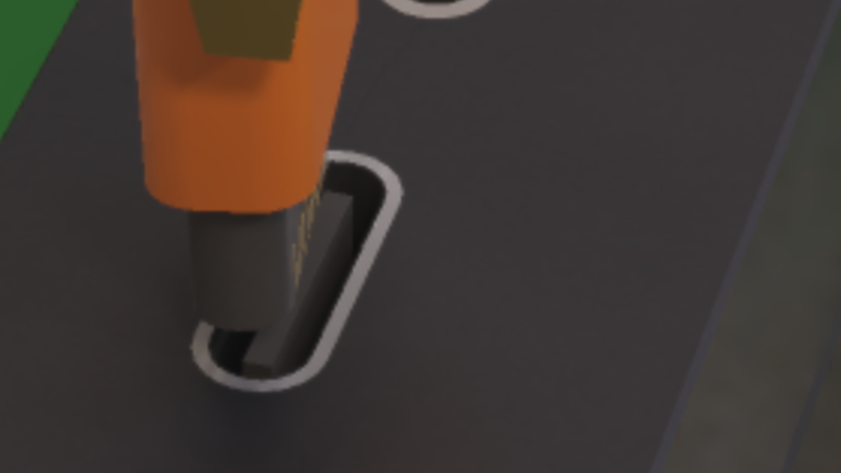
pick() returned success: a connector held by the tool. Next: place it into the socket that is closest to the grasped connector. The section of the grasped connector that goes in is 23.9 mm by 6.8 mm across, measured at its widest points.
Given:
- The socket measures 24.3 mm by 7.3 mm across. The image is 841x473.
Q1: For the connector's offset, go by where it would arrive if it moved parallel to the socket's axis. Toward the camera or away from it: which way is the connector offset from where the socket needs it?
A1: Away

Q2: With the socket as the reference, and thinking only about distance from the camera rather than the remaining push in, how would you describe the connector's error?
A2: Further from the camera than the target

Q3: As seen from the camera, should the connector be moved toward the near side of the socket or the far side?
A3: near

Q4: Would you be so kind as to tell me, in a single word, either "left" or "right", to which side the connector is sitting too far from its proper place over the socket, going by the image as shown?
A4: left

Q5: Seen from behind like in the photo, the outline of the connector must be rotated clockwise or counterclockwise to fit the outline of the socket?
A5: clockwise

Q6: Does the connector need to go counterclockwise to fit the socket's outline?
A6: No

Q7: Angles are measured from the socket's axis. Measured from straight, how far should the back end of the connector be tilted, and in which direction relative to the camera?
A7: 5°, toward the camera

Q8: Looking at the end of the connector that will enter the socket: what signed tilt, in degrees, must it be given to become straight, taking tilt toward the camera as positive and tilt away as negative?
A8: -5°

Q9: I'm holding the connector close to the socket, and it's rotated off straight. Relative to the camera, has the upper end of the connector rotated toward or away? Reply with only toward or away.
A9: away

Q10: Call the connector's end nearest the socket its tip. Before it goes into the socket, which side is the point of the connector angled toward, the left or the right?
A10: It's angled toward the right.

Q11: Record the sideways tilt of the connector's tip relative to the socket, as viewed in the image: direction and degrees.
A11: Right, 2°

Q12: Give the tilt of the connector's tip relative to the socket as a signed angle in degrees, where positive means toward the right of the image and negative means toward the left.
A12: +2°
